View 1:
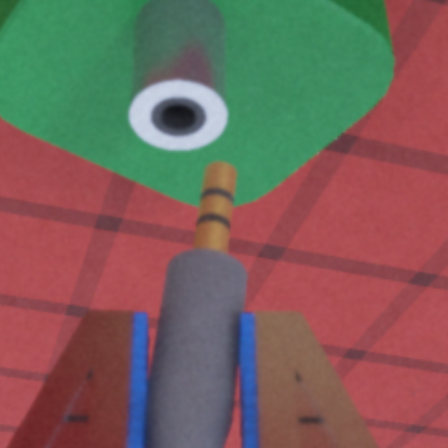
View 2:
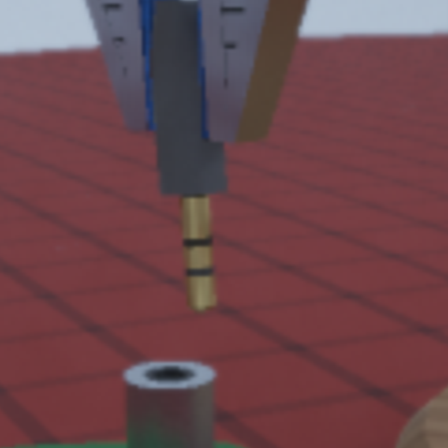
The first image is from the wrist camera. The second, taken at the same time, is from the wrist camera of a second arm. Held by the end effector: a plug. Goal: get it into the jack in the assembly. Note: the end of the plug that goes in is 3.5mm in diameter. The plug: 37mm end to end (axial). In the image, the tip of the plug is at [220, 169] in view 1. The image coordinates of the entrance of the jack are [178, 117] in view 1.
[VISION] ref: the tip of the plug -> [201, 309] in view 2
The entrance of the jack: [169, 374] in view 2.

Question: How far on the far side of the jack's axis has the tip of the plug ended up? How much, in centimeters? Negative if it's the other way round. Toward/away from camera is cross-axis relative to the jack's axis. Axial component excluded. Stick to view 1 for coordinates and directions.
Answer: -0.13
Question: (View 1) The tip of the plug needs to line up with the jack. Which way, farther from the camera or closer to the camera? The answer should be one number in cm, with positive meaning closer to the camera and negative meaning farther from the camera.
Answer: -0.13
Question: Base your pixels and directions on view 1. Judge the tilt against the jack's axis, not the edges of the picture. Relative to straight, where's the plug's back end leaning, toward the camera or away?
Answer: It's leaning toward the camera.
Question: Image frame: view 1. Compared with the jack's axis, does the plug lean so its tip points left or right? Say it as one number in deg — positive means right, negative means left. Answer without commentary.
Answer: 6
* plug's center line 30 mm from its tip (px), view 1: [187, 417]
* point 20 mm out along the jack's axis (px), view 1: [175, 259]
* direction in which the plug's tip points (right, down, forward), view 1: [0.13, -0.81, 0.57]
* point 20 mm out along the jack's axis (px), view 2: [165, 215]
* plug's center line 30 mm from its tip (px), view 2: [183, 57]
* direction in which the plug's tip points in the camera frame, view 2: [0.09, 0.96, 0.27]
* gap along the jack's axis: 0.90 cm
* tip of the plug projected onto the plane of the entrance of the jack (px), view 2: [202, 381]
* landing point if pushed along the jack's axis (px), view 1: [220, 108]
